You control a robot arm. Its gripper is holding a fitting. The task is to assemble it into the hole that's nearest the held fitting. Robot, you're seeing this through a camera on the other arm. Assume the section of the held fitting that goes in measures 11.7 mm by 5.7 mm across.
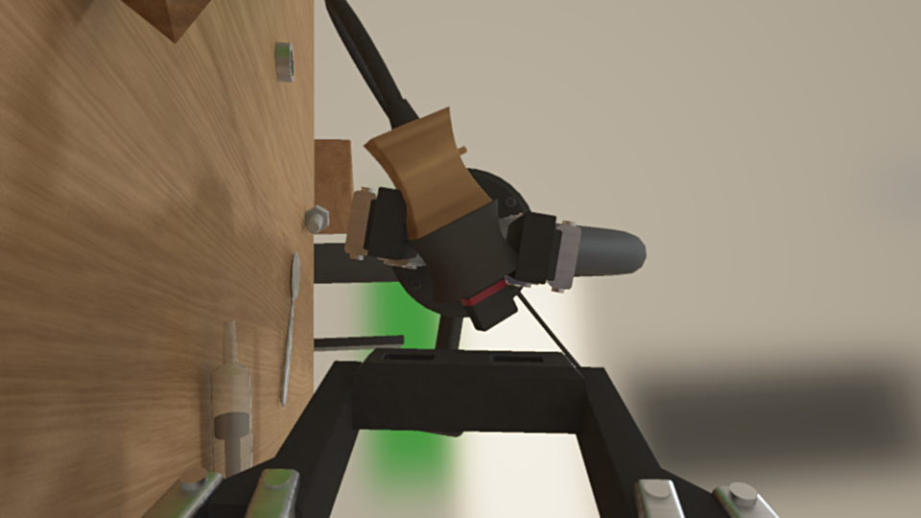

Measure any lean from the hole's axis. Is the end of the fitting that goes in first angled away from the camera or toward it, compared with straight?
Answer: away
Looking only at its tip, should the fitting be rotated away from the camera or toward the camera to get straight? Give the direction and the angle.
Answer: Toward the camera, 9°
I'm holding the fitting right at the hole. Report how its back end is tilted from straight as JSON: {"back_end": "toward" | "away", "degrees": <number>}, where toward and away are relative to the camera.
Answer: {"back_end": "toward", "degrees": 9}
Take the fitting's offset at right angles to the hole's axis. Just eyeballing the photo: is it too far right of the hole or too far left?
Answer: It's too far left.
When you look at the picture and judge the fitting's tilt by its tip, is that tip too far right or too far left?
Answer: The tip is too far right.
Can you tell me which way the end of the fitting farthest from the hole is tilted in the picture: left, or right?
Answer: Left
